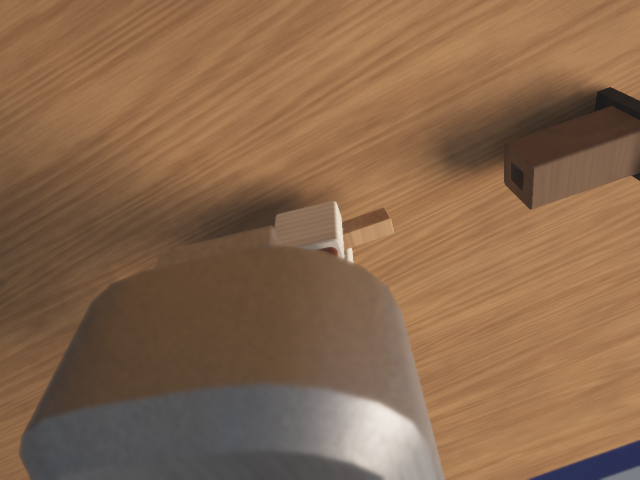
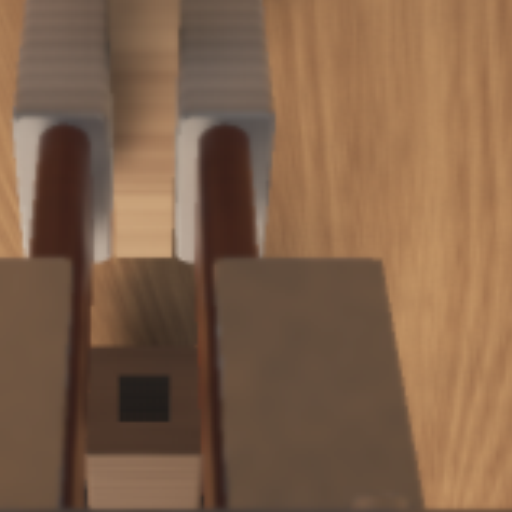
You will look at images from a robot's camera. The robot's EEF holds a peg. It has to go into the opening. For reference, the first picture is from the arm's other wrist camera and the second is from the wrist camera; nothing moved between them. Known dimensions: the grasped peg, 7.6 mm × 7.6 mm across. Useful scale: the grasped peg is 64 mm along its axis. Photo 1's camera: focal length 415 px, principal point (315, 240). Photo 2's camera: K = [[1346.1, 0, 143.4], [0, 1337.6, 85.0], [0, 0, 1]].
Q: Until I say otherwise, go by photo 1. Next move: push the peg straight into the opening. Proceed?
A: Yes. It's lined up and straight, so slide it straight in.
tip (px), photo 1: (389, 219)
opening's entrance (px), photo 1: (517, 176)
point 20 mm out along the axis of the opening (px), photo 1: (466, 194)
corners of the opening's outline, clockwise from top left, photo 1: (511, 161), (523, 172), (523, 191), (510, 179)
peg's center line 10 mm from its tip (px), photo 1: (365, 228)
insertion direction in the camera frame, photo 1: [0.94, -0.33, -0.06]
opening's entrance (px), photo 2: (144, 398)
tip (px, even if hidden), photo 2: (143, 236)
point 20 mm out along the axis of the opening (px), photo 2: (144, 342)
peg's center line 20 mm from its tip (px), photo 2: (143, 152)
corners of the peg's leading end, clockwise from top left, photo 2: (120, 216), (167, 216), (167, 256), (119, 256)
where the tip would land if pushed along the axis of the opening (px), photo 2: (143, 396)
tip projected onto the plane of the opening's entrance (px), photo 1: (516, 176)
